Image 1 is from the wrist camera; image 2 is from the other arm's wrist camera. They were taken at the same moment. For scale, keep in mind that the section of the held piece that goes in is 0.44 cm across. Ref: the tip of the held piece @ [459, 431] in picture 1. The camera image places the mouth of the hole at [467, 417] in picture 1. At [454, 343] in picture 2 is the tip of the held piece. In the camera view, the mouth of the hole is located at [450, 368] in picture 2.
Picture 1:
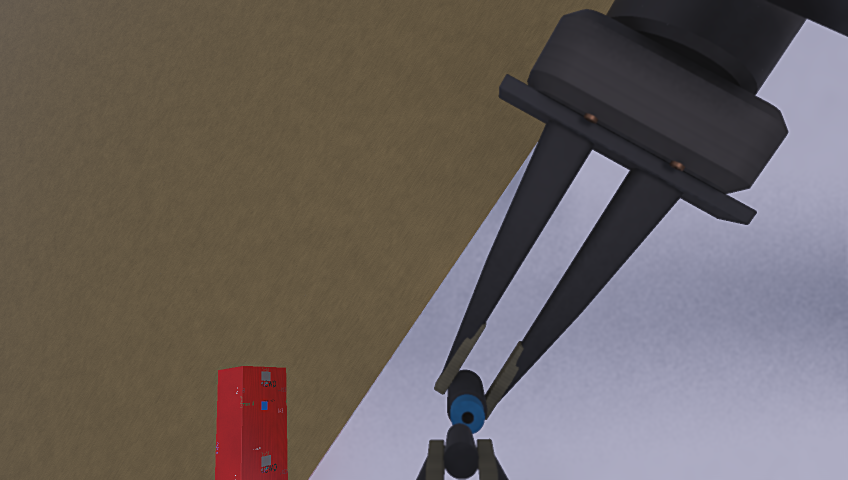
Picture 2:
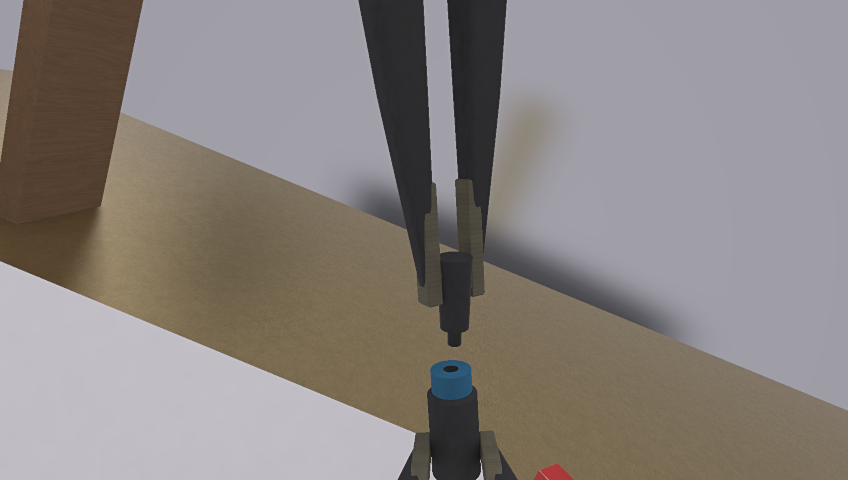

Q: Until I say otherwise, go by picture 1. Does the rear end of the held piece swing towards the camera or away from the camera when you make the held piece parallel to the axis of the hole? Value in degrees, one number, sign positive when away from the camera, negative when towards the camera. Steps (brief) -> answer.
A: If it were straight, the held piece would be seen about 23° from end-on
It's seen about 16° from end-on
Its rear end leans 23 - 16 = 7° towards the camera, so its leading end points away from the camera
Answer: 7
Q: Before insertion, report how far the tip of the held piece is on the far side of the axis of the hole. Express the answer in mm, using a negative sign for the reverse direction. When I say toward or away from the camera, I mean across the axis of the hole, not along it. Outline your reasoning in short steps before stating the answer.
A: Picture 1: leading end at [459, 431], hole at [467, 417]
Picture 2: leading end at [454, 343], hole at [450, 368]
Let g be the gap along the axis, d the offset away from picture 1's camera, and s the offset to the right in picture 1
s ≈ -3.3 mm
In picture 1 it looks 4.4 mm out along the axis: 0.37 g + 0.93 d + 0.02 s = 4.4
In picture 2 it looks 7.6 mm out along the axis: 0.9 g + 0.36 d - 0.23 s = 7.6
Solving: g = 6.8 mm, d = 2.1 mm
Answer: 2.1
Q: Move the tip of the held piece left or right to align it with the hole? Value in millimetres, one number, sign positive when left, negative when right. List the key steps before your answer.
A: Leading end at [459, 431], hole at [467, 417]
Gap along the axis ≈ 6.6 mm
Pushed straight in, it lands at [459, 424]
Its miss has a component of 8.9 px left
Scale that way ≈ 2.67 px/mm
Offset = 8.9 / 2.67 = 3.3 mm
Answer: -3.3
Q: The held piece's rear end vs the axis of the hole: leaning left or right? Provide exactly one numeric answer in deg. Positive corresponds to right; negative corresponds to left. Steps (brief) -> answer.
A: Leading end at [459, 431]
20 mm back along its center line: [460, 450]
If it were straight, that would be at [460, 457]
The difference has a component of 0.7 px right
At about 3.12 px/mm, that's 0.7 / 3.12 = 0.2 mm
Its rear end leans asin(0.2 / 20) = 1° that way, so its leading end points left
Answer: 1
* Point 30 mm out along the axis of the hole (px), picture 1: [470, 455]
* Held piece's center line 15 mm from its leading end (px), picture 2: [454, 300]
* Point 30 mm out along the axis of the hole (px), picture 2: [445, 275]
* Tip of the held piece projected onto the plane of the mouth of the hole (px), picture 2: [455, 363]
